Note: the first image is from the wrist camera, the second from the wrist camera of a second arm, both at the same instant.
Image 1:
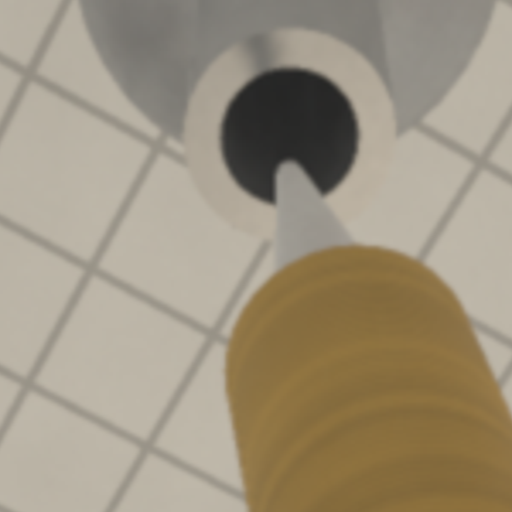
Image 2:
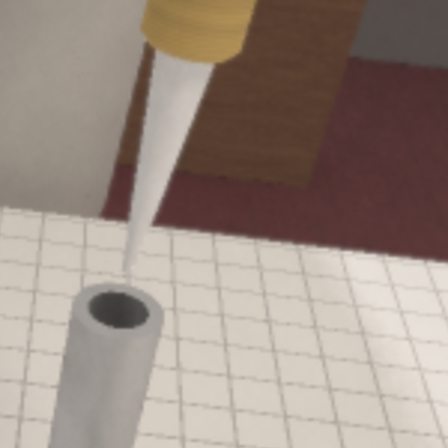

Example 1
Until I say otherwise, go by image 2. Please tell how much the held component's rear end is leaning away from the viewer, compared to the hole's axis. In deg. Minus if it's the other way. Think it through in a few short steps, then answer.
Tip at [126, 270]
20 mm back along its center line: [171, 107]
If it were straight, that would be at [159, 110]
The difference has a component of 5.9 px away from the viewer
At about 4.25 px/mm, that's 5.9 / 4.25 = 1.4 mm
Its rear end leans asin(1.4 / 20) = 4° that way, so its tip points toward the viewer
So: +4

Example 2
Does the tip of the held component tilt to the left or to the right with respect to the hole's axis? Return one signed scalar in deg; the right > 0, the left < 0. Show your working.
Tip at [126, 270]
20 mm back along its center line: [171, 107]
If it were straight, that would be at [159, 110]
The difference has a component of 11.0 px to the right
At about 9.72 px/mm, that's 11.0 / 9.72 = 1.1 mm
Its rear end leans asin(1.1 / 20) = 3° that way, so its tip points to the left
So: -3
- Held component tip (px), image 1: [289, 174]
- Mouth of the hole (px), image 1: [289, 138]
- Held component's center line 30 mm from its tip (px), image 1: [357, 391]
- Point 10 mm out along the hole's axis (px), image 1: [290, 199]
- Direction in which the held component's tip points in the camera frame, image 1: [-0.04, -0.54, 0.84]
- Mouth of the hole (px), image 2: [118, 310]
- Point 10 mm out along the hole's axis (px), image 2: [132, 239]
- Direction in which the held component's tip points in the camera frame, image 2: [-0.16, 0.78, 0.61]
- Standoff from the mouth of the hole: 5.8 mm
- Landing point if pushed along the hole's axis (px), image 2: [118, 310]
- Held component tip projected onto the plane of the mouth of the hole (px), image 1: [289, 140]

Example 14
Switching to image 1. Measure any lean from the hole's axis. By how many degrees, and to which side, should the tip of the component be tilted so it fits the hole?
5° to the right

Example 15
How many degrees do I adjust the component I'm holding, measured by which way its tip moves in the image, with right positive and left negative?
5°
